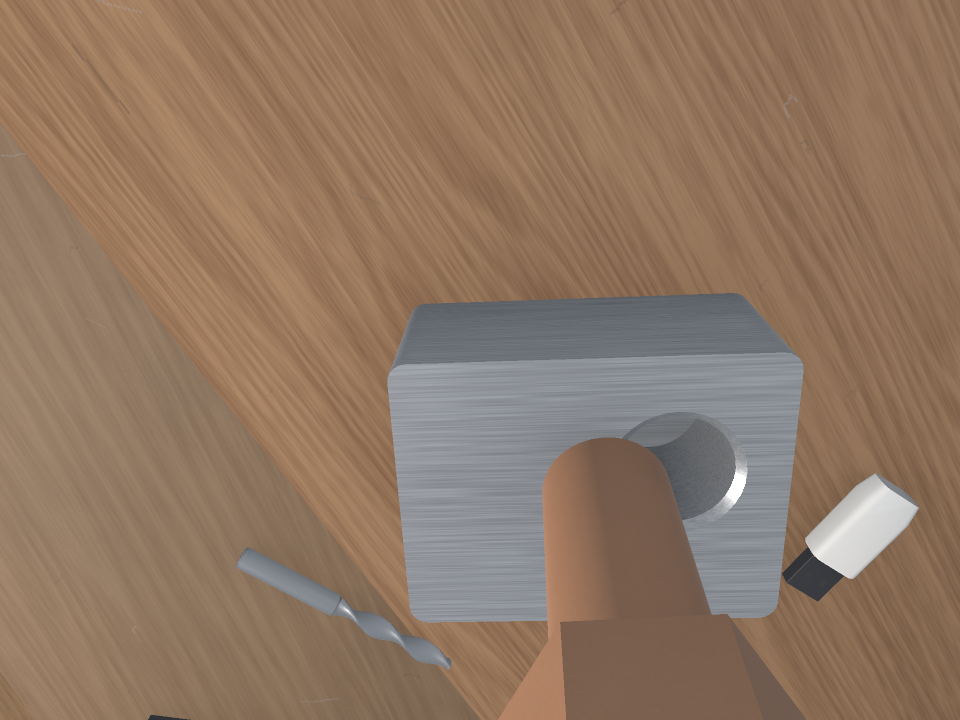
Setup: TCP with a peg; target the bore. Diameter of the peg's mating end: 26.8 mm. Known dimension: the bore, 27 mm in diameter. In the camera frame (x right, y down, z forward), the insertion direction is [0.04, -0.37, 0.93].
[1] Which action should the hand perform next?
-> Move the peg 16 mm right and 7 mm away from the camera. Then slide it straight in.
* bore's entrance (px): (676, 474)
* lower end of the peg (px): (605, 493)
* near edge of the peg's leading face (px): (589, 439)
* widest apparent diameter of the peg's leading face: 128 px
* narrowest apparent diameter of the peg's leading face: 107 px
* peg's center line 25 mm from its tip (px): (619, 569)
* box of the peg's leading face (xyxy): [542, 437, 669, 545]
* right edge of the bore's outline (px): (736, 458)
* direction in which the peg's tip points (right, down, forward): [0.05, -0.40, 0.91]
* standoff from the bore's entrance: 11 mm
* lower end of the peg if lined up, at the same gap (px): (686, 500)
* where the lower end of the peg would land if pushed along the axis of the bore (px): (600, 467)
